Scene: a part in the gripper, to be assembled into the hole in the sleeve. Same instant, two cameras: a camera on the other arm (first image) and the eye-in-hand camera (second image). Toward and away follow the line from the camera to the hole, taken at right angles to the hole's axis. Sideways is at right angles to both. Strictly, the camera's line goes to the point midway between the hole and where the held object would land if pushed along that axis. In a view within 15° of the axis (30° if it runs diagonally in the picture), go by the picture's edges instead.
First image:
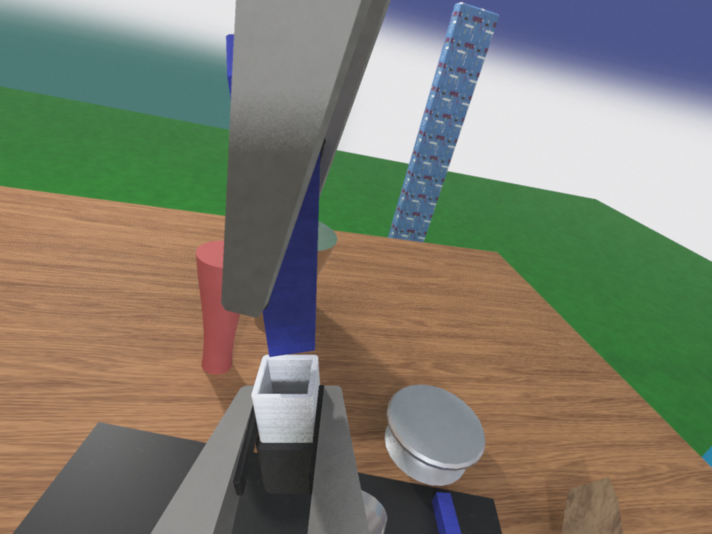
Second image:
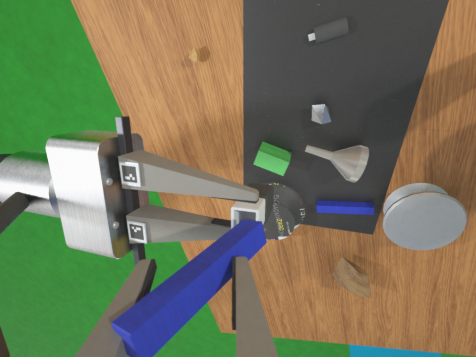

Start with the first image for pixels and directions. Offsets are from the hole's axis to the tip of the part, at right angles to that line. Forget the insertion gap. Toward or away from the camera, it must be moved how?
Toward the camera
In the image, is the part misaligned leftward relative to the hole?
No
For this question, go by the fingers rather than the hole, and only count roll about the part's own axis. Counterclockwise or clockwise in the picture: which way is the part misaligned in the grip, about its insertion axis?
counterclockwise
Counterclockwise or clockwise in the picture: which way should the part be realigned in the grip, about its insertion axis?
clockwise
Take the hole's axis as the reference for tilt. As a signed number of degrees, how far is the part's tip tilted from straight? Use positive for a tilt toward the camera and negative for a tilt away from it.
-20°
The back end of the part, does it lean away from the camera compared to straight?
No
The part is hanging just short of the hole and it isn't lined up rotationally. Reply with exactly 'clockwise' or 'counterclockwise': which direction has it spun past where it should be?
counterclockwise
